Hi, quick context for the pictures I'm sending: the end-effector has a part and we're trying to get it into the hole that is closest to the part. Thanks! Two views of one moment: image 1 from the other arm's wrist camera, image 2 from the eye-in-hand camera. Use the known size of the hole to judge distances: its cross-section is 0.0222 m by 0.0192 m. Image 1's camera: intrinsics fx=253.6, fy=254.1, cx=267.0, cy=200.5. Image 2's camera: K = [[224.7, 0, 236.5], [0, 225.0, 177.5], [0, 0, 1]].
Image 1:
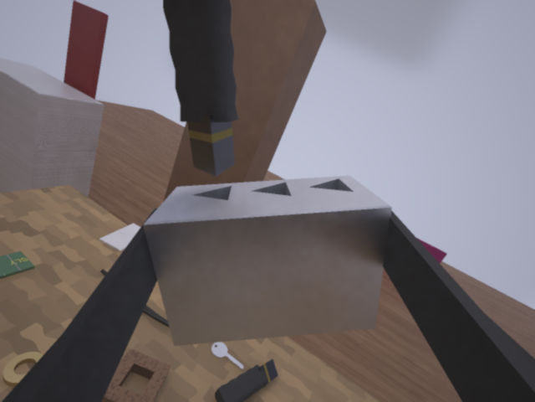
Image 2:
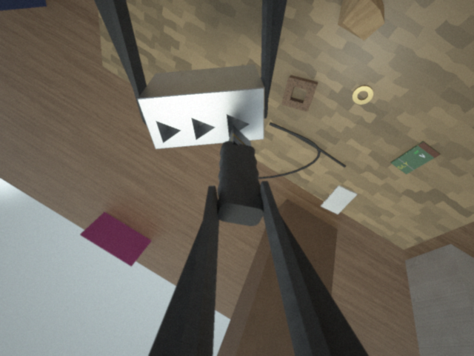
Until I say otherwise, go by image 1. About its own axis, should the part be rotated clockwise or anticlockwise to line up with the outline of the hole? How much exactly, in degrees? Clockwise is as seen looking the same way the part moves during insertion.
20° anticlockwise
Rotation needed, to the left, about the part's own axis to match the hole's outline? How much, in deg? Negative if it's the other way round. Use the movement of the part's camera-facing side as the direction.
-20
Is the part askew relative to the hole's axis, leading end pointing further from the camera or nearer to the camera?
Further
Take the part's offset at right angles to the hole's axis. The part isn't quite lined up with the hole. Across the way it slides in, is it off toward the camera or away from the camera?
away
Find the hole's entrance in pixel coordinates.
[217, 193]
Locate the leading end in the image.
[215, 169]
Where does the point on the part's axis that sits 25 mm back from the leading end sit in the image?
[209, 117]
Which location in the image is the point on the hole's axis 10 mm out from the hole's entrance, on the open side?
[214, 173]
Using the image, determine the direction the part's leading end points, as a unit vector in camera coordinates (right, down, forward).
[0.02, 0.91, 0.40]
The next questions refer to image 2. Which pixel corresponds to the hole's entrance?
[235, 125]
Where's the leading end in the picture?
[236, 137]
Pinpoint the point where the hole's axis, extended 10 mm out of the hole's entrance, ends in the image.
[235, 131]
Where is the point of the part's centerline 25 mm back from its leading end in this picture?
[237, 153]
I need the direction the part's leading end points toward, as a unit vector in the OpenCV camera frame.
[-0.02, -0.62, 0.78]
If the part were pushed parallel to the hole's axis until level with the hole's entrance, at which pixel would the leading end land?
[236, 130]
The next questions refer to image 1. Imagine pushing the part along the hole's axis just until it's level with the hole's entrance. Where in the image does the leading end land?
[217, 189]
